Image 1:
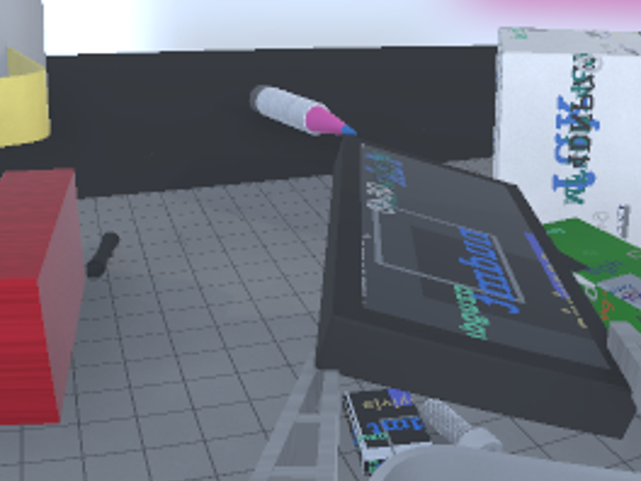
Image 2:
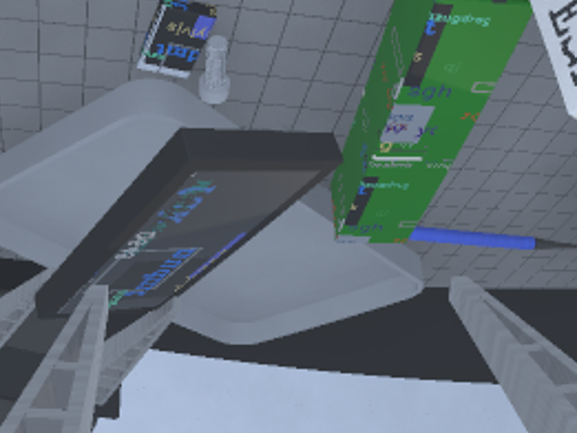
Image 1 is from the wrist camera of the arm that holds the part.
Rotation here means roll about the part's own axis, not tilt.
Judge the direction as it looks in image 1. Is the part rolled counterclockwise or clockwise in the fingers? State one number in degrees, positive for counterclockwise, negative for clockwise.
-17
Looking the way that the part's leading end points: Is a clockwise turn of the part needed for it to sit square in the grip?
no
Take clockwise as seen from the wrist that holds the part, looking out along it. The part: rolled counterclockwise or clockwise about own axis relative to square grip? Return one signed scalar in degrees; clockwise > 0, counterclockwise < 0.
+17
